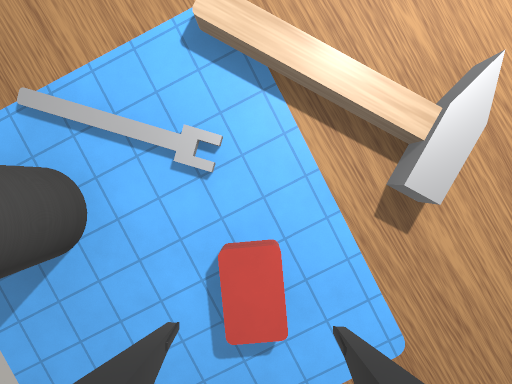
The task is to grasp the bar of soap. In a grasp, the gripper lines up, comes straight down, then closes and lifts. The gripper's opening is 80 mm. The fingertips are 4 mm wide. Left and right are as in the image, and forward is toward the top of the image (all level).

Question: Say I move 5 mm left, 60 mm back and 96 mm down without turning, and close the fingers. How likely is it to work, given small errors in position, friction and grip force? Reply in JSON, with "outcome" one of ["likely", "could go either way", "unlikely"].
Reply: {"outcome": "unlikely"}

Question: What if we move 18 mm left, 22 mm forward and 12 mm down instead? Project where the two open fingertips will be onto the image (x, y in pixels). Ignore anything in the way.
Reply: (152, 276) and (295, 280)

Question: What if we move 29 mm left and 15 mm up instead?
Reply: (109, 341) and (279, 345)
